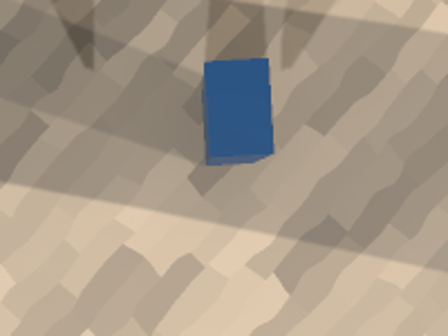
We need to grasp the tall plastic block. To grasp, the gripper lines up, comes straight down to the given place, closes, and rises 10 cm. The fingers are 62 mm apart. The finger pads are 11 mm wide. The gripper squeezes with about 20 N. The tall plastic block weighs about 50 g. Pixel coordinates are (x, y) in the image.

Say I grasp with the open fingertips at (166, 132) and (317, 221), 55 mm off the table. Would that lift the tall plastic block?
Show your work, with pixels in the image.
Way in: clear.
The fingers overlap it by 43 mm from their tips.
They only catch its edge, so the first finger pushes it aside.
Answer: No.
